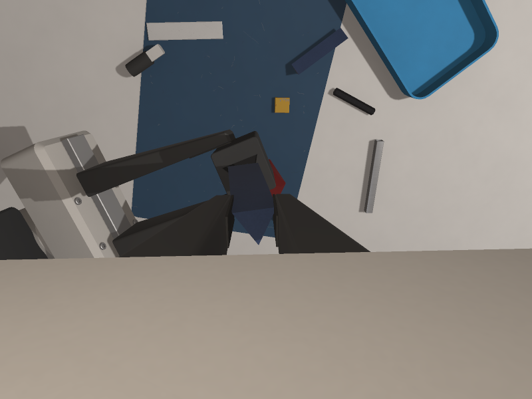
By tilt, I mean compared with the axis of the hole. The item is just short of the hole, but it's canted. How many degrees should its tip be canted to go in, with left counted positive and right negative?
-6°
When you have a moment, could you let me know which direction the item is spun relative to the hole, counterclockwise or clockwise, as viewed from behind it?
Clockwise
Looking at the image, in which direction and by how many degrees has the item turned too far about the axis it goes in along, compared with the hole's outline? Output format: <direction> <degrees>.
clockwise 16
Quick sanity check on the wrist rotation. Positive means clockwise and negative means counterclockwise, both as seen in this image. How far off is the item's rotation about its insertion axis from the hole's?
16°
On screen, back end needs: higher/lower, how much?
Higher, 4°
